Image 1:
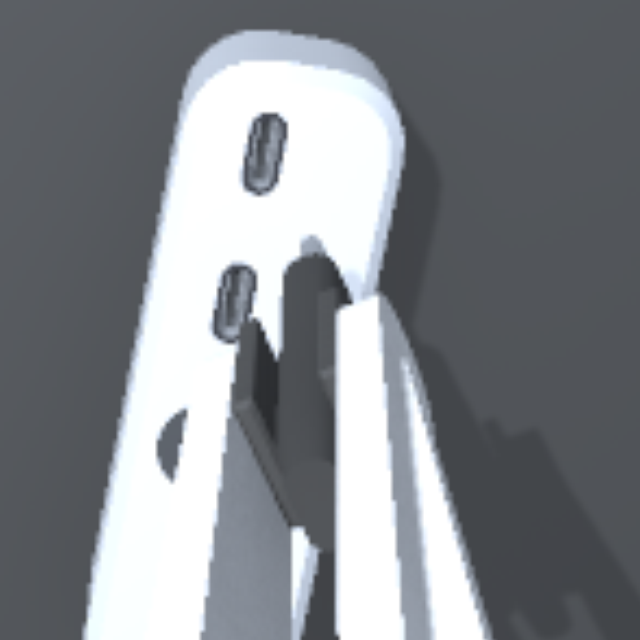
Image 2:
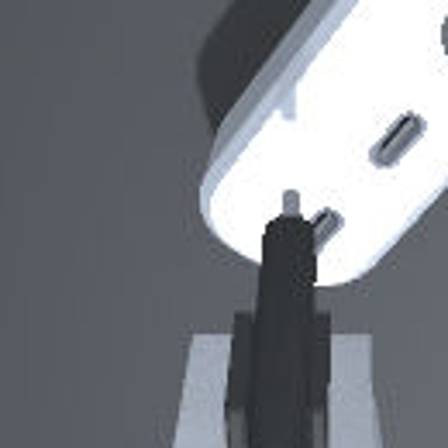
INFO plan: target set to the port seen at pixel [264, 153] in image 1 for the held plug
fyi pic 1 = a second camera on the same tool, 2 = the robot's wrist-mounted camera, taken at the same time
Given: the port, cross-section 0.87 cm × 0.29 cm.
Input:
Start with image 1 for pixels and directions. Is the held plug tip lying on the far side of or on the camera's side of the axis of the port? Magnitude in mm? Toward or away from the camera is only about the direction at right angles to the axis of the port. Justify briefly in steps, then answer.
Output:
Image 1: tip at (321, 267), port at (264, 153)
Image 2: tip at (292, 215), port at (317, 234)
Let g be the gap along the axis, d the offset away from image 1's camera, and s the offset to the right in image 1
s ≈ 4.4 mm
In image 1 it looks 13.2 mm out along the axis: 0.34 g + 0.94 d - 0.03 s = 13.2
In image 2 it looks -1.7 mm out along the axis: 0.62 g - 0.78 d - 0.07 s = -1.7
Solving: g = 10.7 mm, d = 10.3 mm
=> Far side, 10.3 mm
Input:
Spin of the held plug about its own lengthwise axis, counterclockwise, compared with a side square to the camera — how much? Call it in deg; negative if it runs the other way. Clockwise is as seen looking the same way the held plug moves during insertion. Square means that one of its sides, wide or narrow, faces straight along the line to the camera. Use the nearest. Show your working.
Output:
Across its tip, its midline runs from (310, 271) to (331, 263)
Square to the camera, that would run from (310, 267) to (332, 267)
So it's rolled about 22° counterclockwise
=> 22
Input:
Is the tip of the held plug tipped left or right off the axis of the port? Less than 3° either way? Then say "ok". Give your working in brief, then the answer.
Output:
Tip at (321, 267)
30 mm back along its center line: (322, 416)
If it were straight, that would be at (346, 400)
The difference has a component of 25.6 px left
At about 10.71 px/mm, that's 25.6 / 10.71 = 2.4 mm
Its tail end leans asin(2.4 / 30) = 5° that way, so its tip points right
=> Right
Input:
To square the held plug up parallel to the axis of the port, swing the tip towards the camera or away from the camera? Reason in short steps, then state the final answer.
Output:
If it were straight, the held plug would be seen about 24° from end-on
It's seen about 27° from end-on
Its tail end leans 27 - 24 = 3° away from the camera, so its tip points towards the camera
=> Away
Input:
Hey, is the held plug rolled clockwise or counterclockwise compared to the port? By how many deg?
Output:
Counterclockwise, 34°
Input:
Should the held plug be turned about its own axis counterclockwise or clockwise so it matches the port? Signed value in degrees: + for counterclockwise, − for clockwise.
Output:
-34
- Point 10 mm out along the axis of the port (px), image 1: (268, 185)
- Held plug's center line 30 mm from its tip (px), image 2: (281, 383)
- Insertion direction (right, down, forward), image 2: [0.09, -0.62, 0.78]
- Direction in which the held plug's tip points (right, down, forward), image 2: [0.00, -0.61, 0.79]
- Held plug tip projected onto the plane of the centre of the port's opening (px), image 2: (302, 165)
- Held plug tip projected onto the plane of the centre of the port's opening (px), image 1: (314, 229)
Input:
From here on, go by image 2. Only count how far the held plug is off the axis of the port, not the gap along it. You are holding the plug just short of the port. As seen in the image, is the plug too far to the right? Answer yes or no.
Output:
No
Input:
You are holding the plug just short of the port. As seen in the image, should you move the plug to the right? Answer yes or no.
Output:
Yes
